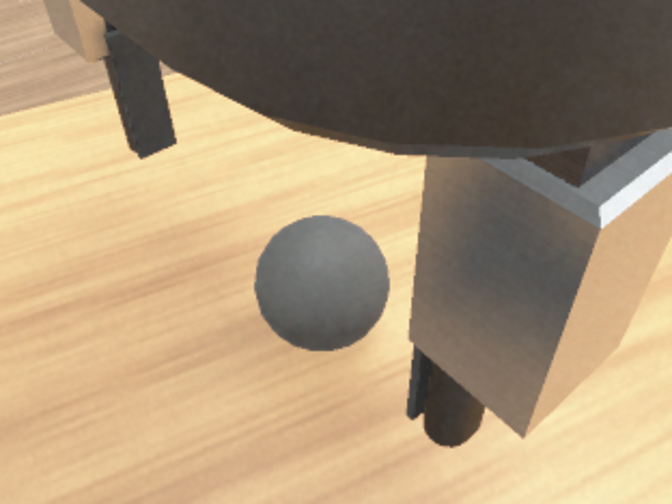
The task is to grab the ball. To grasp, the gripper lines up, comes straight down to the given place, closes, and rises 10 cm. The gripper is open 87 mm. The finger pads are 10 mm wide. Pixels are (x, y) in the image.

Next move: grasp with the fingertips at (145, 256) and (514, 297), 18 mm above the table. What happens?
It's held firmly, and lifts cleanly.
